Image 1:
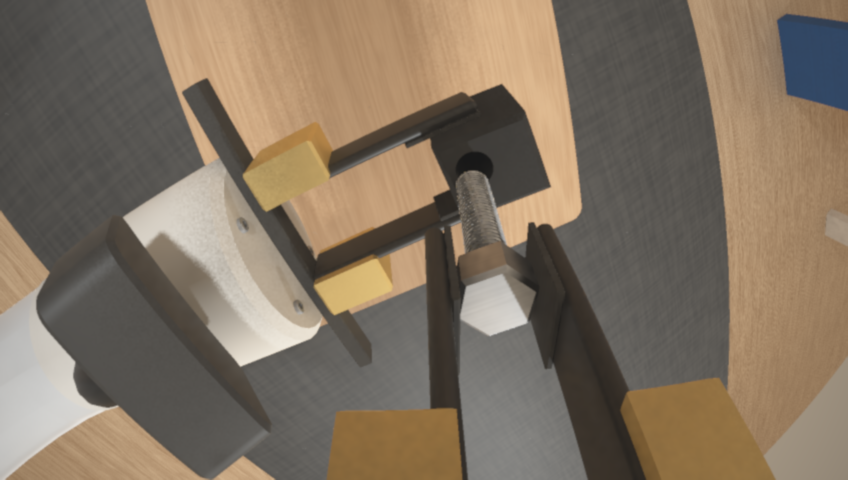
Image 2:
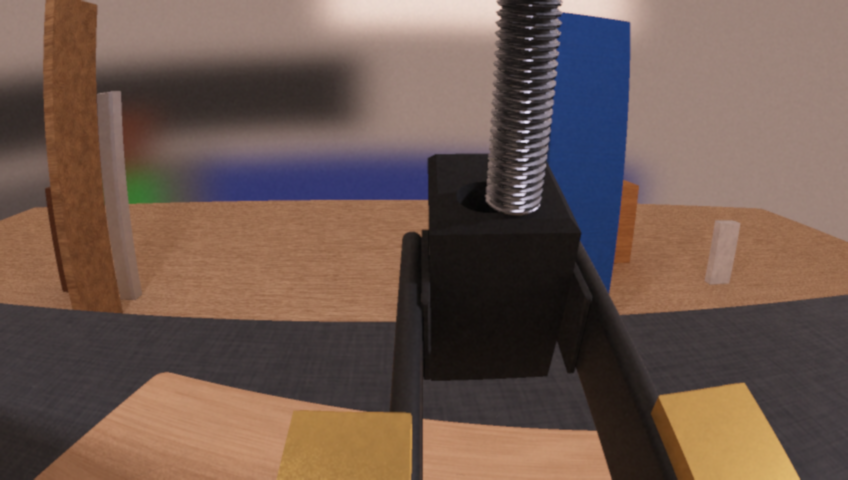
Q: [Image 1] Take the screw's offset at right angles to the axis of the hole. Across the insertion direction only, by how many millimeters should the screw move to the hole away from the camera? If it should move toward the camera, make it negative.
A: -5 mm
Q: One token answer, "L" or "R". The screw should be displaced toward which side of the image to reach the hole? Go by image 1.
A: R
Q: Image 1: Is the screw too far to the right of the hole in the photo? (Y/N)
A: N
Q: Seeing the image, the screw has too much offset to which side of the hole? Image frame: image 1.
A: The left
